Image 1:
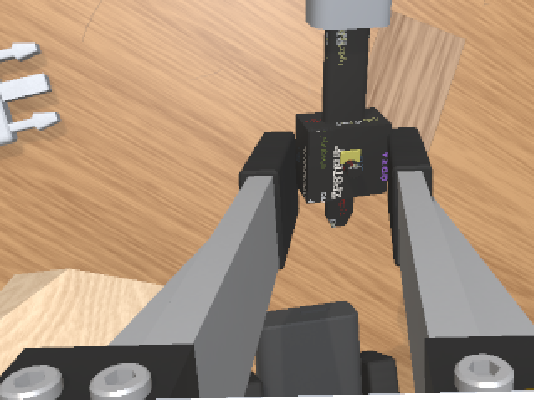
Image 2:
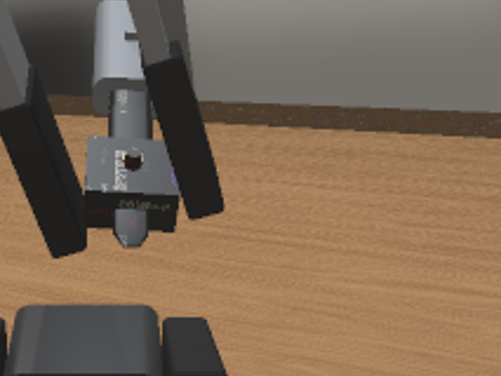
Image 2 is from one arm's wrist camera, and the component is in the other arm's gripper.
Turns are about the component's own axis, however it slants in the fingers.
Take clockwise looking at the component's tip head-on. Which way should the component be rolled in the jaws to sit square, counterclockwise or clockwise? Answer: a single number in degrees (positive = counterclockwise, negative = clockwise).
20.7

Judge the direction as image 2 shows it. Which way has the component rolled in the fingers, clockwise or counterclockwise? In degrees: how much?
20.7° clockwise

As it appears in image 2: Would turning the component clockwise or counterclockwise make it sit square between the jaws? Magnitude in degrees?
20.7° counterclockwise
